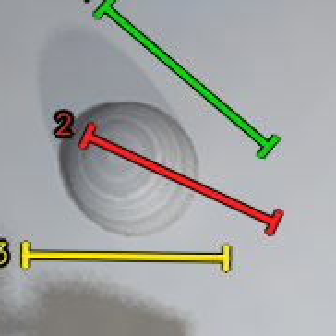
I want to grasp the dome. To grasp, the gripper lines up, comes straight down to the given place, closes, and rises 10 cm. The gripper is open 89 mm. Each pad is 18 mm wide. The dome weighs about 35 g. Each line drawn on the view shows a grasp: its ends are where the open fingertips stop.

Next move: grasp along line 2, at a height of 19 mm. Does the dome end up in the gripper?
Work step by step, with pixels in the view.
Open fingertips: (87, 136) and (274, 222)
Way in: a finger hits the dome at (79, 139).
Answer: No
